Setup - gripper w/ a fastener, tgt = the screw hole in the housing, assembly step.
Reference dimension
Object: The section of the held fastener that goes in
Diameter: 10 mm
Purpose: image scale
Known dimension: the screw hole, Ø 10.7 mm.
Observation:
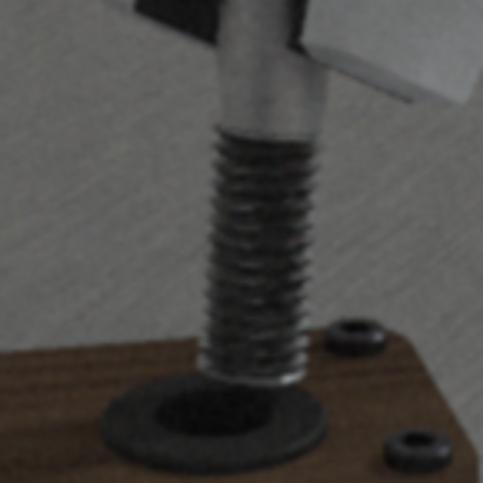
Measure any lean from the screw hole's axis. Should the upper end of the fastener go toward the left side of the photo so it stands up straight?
Yes
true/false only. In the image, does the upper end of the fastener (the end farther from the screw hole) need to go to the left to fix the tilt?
true
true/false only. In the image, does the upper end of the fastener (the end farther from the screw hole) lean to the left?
false
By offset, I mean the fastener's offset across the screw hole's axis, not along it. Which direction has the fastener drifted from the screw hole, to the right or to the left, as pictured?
It has drifted to the right.
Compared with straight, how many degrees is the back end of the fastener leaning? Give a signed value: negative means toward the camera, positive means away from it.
+7°
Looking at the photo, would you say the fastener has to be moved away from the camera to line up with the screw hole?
No
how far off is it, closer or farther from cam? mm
farther, 3.3 mm
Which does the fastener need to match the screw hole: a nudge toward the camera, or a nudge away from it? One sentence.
It needs a nudge toward the camera.
